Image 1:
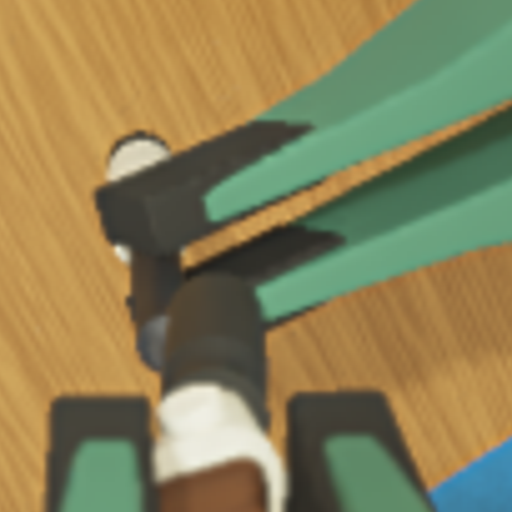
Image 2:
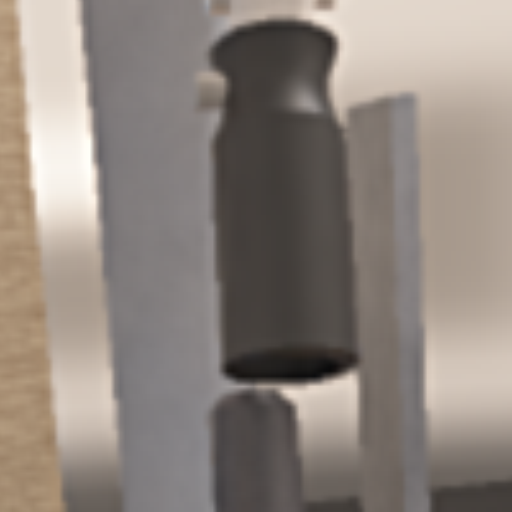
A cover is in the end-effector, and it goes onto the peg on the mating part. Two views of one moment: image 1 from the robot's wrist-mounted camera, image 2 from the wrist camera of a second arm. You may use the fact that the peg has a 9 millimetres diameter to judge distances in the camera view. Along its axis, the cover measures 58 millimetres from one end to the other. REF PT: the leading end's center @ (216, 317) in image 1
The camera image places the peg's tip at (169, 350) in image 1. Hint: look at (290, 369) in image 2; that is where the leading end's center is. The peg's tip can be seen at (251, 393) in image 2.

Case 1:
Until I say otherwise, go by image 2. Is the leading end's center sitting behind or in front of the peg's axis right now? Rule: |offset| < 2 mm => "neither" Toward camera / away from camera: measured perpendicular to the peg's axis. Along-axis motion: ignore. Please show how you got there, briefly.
Image 2: leading end at (290, 369), peg at (251, 393)
Image 1: leading end at (216, 317), peg at (169, 350)
Let g be the gap along the axis, d the offset away from image 2's camera, and s the offset to the right in image 2
s ≈ 3.9 mm
In image 2 it looks 2.0 mm out along the axis: 0.99 g - 0.16 d = 2.0
In image 1 it looks 7.1 mm across the axis (right is positive): -1.0 d - 0.04 s = 7.1
Solving: g = 0.8 mm, d = -7.3 mm
Final answer: in front
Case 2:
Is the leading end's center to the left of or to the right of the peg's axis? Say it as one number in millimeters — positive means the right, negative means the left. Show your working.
Leading end at (290, 369), peg at (251, 393)
Gap along the axis ≈ 0.8 mm
Pushed straight on, it lands at (290, 377)
Its miss has a component of 40.7 px to the right
Scale that way ≈ 10.3 px/mm
Offset = 40.7 / 10.3 = 4.0 mm
Final answer: 4.0
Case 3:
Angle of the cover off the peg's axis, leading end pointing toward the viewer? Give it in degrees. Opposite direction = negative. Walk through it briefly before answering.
Leading end at (290, 369)
30 mm back along its center line: (274, 75)
If it were straight, that would be at (268, 62)
The difference has a component of 12.3 px away from the viewer
At about 4.09 px/mm, that's 12.3 / 4.09 = 3.0 mm
Its rear end leans asin(3.0 / 30) = 6° that way, so its leading end points toward the viewer
Final answer: 6
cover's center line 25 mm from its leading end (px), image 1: (214, 393)
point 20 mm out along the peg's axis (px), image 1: (178, 413)
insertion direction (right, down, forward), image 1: [-0.03, -0.34, 0.94]
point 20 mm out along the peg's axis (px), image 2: (237, 198)
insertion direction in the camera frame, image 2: [0.06, 1.00, -0.08]
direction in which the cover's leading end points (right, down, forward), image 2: [0.03, 0.98, -0.17]
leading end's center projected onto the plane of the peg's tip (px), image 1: (215, 314)
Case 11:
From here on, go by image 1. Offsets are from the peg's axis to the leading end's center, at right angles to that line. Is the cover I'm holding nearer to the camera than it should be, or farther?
It's nearer than it should be.
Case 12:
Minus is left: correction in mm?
-7.3 mm
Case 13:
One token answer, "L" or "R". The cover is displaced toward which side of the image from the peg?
R
